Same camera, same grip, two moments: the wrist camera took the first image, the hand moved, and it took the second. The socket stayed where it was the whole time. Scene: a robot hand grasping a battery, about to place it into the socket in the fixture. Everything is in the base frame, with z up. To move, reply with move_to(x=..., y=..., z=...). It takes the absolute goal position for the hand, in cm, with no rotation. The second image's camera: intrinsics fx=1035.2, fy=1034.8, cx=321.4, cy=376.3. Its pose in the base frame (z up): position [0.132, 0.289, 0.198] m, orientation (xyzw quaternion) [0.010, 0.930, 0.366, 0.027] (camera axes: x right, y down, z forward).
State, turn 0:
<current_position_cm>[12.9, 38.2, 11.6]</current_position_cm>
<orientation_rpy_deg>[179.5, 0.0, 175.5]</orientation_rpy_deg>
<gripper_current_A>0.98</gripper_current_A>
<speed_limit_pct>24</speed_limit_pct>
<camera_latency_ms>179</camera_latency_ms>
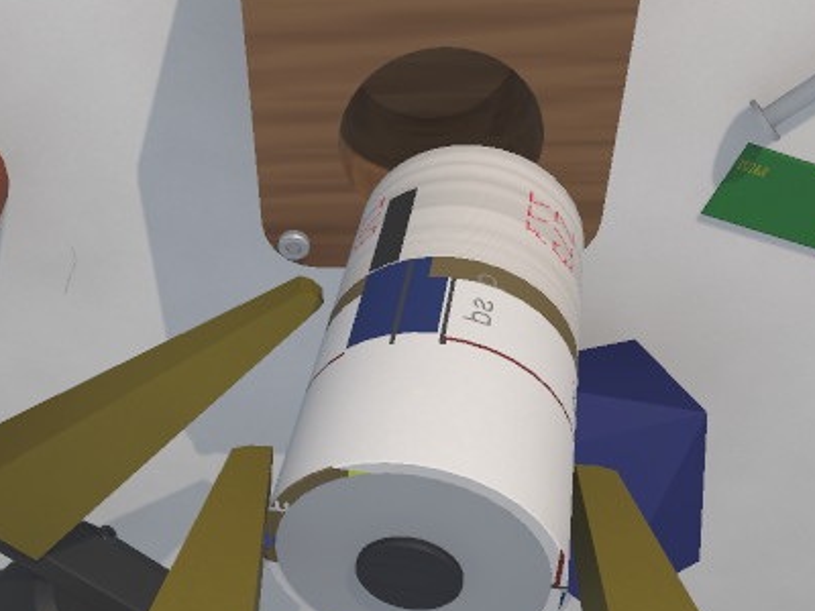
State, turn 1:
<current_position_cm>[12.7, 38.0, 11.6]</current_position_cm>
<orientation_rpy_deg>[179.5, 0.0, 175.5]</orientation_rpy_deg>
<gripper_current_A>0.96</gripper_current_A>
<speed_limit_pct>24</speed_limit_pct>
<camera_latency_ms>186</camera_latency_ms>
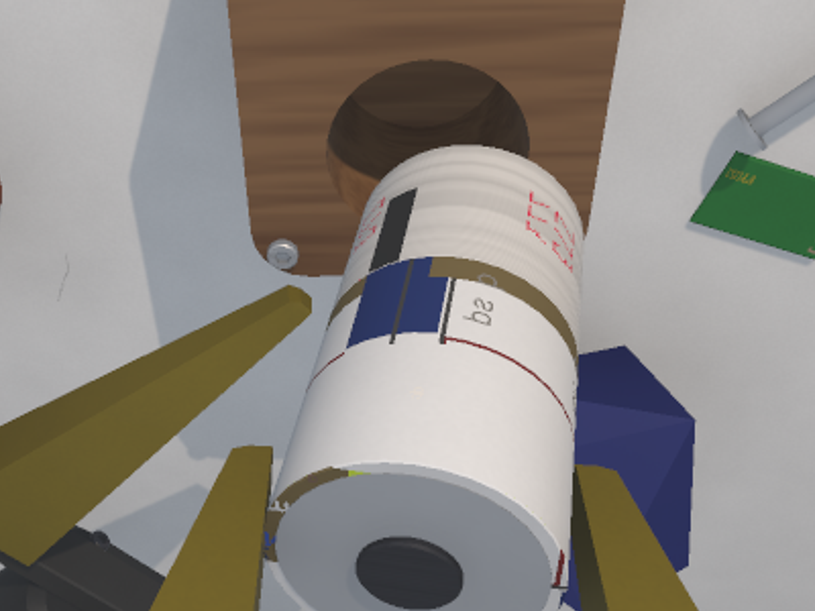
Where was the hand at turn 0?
[12.9, 38.2, 11.6]
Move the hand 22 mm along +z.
move_to(x=12.7, y=38.0, z=13.8)
